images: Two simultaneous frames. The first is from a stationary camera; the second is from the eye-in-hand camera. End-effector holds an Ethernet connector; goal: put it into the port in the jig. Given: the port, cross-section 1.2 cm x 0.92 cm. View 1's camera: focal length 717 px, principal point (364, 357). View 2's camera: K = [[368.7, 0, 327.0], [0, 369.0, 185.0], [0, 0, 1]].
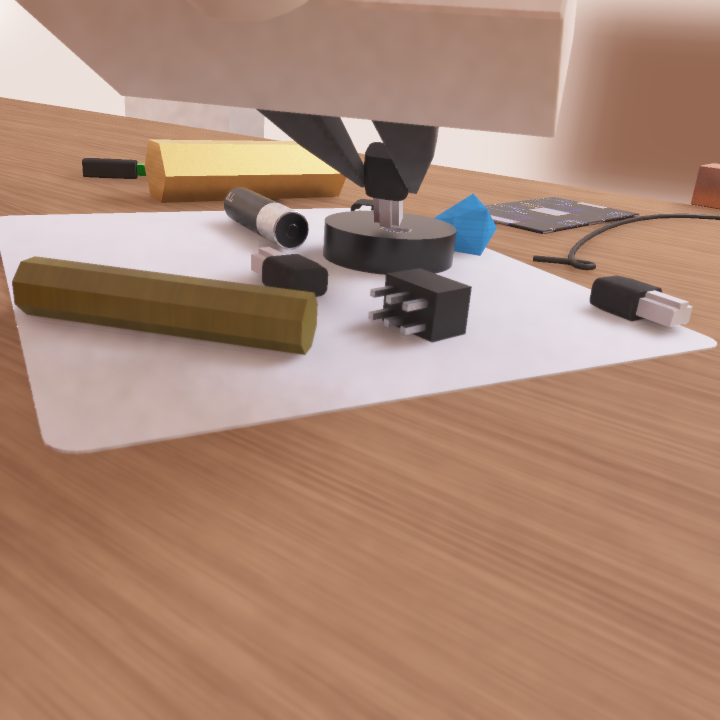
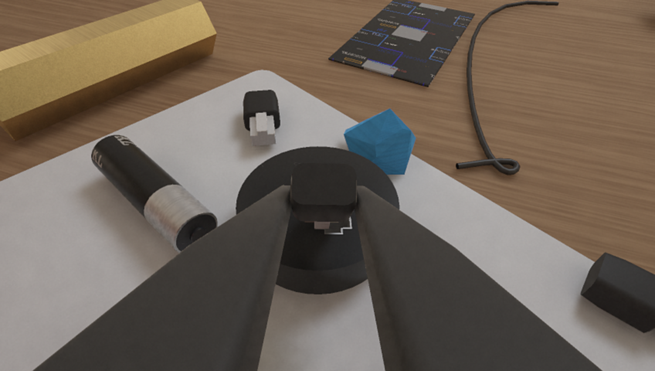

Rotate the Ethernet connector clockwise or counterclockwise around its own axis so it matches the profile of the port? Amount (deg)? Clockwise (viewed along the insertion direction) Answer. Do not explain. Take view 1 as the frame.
counterclockwise, 2°

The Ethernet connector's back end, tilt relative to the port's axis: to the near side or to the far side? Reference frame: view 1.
near side

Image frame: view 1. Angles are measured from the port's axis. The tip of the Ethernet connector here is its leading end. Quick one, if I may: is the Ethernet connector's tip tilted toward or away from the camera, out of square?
Away

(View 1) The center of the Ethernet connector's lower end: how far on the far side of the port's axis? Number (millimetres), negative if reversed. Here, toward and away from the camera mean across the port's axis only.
1

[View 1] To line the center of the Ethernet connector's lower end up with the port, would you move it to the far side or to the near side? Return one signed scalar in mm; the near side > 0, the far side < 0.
1

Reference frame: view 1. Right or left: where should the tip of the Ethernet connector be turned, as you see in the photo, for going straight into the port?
left

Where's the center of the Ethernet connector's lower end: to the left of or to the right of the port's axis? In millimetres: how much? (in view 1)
left, 4 mm

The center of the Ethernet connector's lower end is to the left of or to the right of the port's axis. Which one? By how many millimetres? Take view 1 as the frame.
left, 4 mm
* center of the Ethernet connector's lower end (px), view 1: (388, 220)
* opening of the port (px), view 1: (396, 229)
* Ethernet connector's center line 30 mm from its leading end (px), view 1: (387, 161)
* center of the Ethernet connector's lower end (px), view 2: (321, 213)
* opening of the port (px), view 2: (332, 220)
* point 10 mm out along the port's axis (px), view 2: (333, 201)
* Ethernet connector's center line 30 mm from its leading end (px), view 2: (323, 189)
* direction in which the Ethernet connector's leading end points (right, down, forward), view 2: [-0.03, 0.29, 0.96]
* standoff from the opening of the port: 4 mm
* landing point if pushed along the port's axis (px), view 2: (321, 219)
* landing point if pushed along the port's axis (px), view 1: (387, 228)

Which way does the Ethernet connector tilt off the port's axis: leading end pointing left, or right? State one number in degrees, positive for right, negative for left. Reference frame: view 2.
-2

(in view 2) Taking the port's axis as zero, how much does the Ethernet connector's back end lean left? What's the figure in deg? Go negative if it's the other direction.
-2
